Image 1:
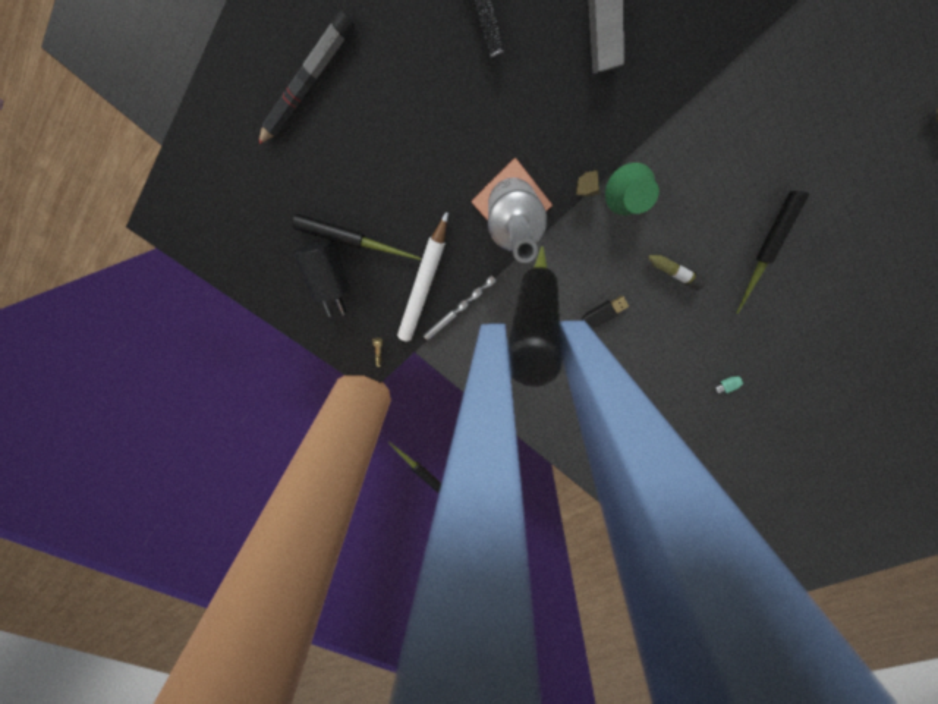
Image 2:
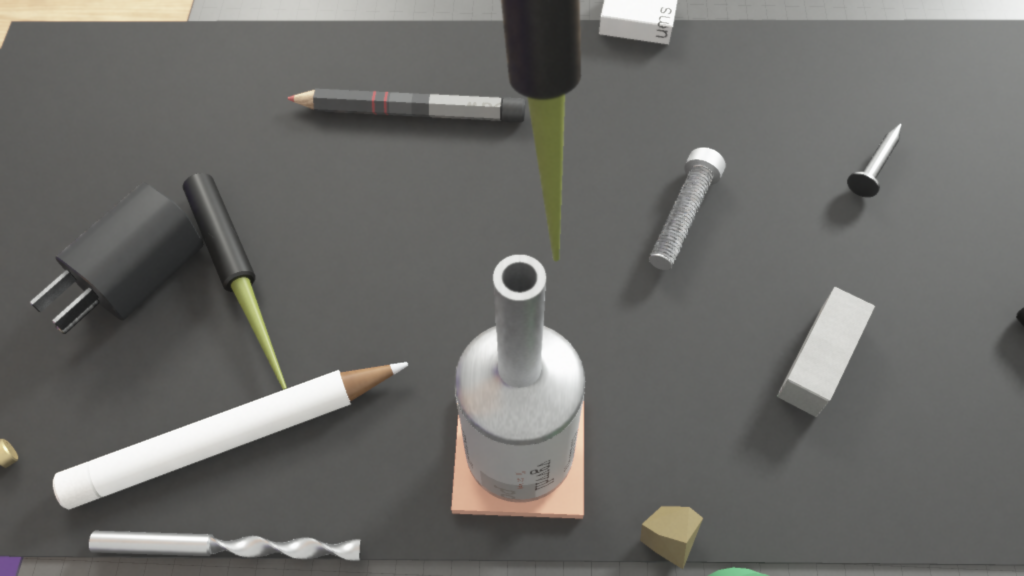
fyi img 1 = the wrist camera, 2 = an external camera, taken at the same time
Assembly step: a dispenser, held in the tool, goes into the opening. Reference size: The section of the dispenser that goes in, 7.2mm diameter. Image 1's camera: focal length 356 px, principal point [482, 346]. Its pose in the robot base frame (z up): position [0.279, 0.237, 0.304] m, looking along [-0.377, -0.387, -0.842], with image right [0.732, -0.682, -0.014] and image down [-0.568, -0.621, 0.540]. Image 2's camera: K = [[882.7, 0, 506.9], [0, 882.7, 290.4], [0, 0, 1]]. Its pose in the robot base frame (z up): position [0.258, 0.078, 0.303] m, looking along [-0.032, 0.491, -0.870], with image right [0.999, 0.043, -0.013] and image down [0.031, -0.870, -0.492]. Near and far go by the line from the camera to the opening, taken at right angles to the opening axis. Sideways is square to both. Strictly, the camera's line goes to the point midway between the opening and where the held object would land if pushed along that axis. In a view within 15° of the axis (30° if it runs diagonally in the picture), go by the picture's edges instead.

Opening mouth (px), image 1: [525, 251]
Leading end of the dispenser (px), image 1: [542, 248]
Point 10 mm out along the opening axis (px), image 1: [527, 257]
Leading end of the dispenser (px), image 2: [556, 258]
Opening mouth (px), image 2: [519, 277]
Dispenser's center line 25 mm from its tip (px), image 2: [551, 179]
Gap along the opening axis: 10 mm
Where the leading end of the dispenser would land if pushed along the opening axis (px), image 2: [554, 282]
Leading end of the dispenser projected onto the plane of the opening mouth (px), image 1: [539, 241]
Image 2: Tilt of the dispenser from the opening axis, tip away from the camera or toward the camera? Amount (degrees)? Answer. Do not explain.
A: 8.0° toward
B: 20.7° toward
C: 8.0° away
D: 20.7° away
A
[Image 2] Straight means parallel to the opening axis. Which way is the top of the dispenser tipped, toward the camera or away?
away
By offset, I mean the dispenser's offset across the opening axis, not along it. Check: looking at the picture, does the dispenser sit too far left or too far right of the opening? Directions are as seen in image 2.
Too far right
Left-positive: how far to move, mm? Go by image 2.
8 mm
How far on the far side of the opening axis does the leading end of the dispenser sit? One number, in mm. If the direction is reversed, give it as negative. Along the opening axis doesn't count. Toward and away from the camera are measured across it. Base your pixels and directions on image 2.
-1
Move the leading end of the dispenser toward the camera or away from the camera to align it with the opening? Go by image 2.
Away
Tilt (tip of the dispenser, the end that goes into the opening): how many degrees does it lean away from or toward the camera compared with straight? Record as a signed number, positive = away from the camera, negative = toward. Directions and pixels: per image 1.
6.0°
